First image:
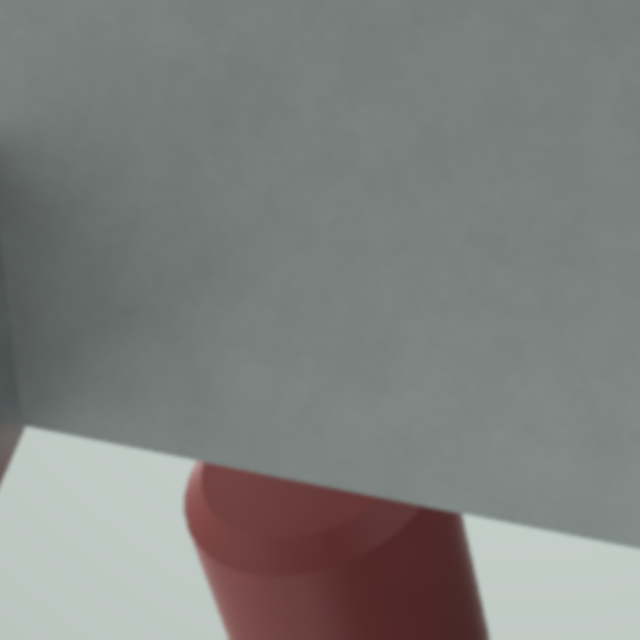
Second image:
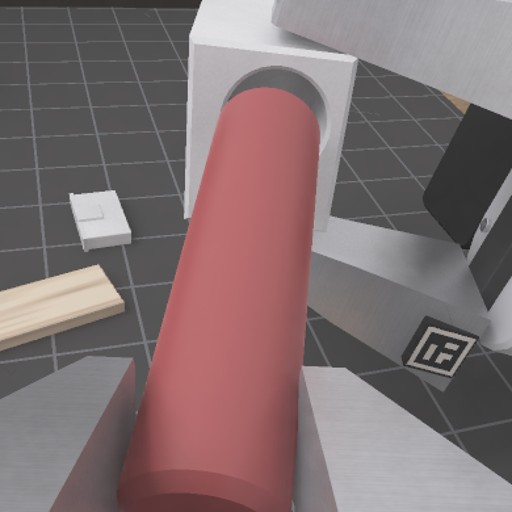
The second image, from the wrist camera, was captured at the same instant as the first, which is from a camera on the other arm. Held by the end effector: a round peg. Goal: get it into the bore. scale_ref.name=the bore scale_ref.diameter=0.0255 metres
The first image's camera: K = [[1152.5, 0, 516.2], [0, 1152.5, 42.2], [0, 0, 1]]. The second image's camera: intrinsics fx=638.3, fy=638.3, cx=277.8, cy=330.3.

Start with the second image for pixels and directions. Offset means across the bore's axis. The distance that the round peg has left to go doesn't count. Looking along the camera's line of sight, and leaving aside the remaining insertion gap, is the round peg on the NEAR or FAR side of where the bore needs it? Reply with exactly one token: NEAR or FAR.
NEAR

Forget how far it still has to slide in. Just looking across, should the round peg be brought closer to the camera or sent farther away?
farther away

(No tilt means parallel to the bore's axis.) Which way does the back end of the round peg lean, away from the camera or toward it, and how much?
Away from the camera, 11 degrees.

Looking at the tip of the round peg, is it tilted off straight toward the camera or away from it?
Toward

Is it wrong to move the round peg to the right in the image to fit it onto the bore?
No

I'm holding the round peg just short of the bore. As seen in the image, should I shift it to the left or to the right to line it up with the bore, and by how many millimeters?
To the right, 1.6 mm

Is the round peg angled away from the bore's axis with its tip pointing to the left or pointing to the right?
Right

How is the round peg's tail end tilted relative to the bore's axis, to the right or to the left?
Left
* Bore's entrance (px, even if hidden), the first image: (344, 330)
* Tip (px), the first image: (310, 448)
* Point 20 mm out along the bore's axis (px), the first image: (340, 519)
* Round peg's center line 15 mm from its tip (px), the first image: (345, 568)
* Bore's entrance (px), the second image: (275, 124)
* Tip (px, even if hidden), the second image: (269, 131)
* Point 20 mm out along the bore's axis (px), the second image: (277, 156)
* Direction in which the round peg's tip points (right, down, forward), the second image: [0.09, -0.76, 0.65]
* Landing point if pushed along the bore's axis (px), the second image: (268, 109)
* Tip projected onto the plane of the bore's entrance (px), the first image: (312, 308)
